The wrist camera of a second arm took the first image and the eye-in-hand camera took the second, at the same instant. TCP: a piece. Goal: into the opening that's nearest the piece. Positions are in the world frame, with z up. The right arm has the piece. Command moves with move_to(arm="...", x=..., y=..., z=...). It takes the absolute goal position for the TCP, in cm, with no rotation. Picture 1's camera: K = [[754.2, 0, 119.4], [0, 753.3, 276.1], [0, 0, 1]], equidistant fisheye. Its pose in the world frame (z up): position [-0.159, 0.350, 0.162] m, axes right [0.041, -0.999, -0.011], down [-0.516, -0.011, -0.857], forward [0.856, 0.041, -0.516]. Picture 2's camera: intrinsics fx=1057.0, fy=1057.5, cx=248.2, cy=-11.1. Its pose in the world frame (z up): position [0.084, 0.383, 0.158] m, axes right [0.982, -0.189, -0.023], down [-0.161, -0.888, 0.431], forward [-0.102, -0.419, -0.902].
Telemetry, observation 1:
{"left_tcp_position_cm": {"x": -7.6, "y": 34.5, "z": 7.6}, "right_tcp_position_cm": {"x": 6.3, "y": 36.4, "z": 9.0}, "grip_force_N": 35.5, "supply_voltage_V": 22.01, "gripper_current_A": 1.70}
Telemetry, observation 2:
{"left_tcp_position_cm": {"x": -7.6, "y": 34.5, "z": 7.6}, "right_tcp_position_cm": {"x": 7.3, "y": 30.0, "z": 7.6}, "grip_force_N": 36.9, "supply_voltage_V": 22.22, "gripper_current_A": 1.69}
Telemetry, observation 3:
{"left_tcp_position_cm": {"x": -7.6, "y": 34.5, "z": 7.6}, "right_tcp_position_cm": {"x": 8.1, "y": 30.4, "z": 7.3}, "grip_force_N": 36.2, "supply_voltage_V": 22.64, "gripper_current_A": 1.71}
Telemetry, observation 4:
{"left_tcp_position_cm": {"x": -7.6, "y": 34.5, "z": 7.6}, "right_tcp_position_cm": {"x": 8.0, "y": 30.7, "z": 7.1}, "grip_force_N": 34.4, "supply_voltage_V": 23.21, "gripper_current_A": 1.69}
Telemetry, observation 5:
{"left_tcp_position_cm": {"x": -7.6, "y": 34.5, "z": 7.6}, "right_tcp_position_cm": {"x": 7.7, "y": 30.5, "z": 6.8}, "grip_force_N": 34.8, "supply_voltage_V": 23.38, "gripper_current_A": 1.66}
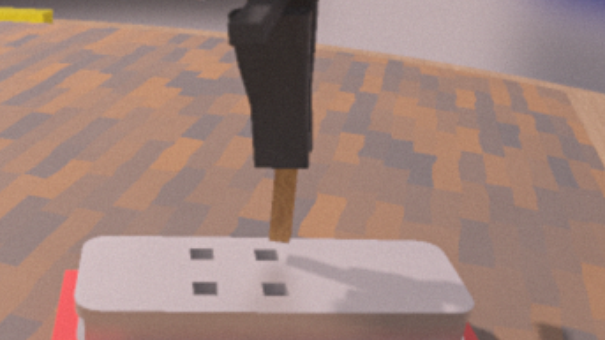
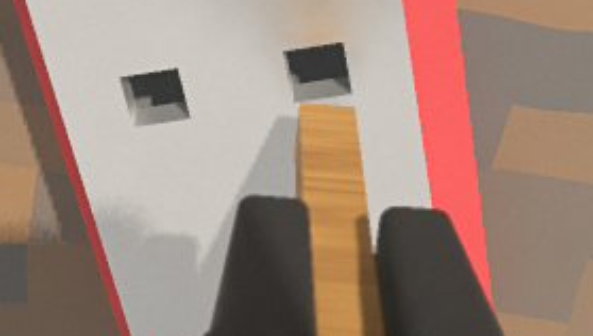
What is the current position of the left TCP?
{"x": -7.6, "y": 34.5, "z": 7.6}

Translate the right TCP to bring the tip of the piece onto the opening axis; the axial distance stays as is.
move_to(arm="right", x=7.7, y=30.9, z=6.8)
